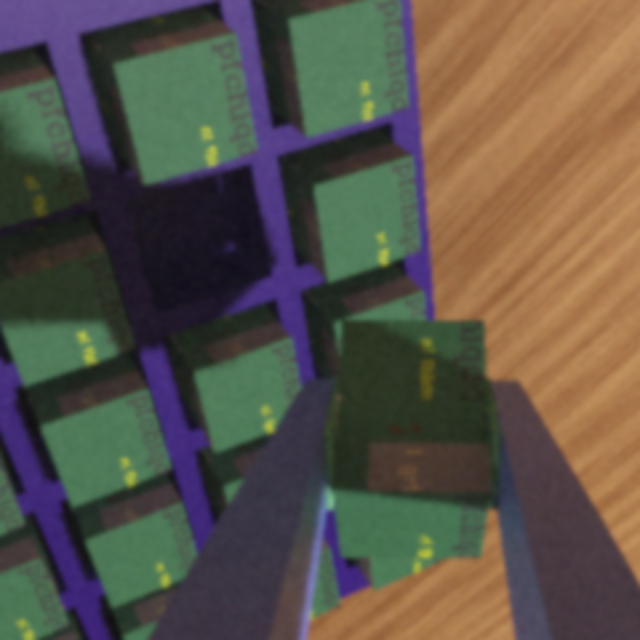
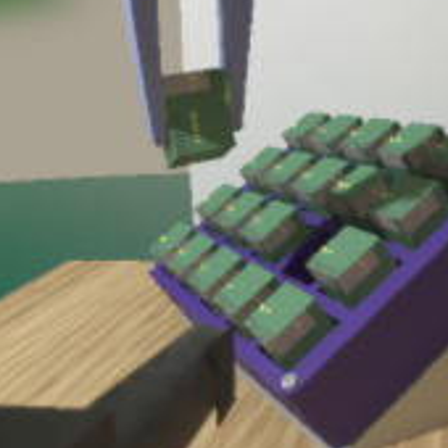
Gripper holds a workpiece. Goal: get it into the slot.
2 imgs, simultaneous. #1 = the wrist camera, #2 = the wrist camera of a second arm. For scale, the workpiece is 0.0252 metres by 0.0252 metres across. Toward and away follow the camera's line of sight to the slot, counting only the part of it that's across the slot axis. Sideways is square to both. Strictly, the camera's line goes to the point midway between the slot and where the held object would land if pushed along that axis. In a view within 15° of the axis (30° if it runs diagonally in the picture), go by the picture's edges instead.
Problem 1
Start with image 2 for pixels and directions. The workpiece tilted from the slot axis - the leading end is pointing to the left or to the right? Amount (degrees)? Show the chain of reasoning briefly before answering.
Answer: Leading end at [201, 157]
30 mm back along its center line: [186, 90]
If it were straight, that would be at [159, 101]
The difference has a component of 28.1 px to the right
At about 2.46 px/mm, that's 28.1 / 2.46 = 11.4 mm
Its rear end leans asin(11.4 / 30) = 22° that way, so its leading end points to the left
=> left, 22°

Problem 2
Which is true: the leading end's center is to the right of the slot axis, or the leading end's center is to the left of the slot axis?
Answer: left

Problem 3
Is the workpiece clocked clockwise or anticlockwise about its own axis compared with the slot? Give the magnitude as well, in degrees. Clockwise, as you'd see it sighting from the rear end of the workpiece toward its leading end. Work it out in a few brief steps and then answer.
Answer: Across its leading end, its midline runs from [171, 163] to [229, 152]
Matched to the slot, that would run from [171, 163] to [229, 152]
So it's rolled about 0°
=> 0°

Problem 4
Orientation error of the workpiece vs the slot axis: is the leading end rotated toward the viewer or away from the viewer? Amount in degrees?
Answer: toward, 28°

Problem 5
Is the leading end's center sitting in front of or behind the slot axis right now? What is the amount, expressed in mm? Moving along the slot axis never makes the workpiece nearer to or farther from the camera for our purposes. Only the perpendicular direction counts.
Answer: in front, 6.5 mm

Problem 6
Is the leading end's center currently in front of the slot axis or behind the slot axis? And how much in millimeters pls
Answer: in front, 6.5 mm
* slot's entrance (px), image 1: [202, 240]
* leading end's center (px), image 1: [412, 361]
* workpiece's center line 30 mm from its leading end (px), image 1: [411, 504]
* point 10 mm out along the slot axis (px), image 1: [216, 258]
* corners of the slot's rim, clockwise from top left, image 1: [124, 200], [251, 163], [272, 276], [156, 315]
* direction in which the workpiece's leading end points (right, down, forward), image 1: [0.02, -0.85, 0.53]
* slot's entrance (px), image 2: [317, 257]
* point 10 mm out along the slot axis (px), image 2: [306, 241]
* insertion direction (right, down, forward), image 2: [0.47, 0.67, 0.58]
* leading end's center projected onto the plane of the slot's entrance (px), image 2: [293, 282]
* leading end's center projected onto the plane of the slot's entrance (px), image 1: [267, 210]
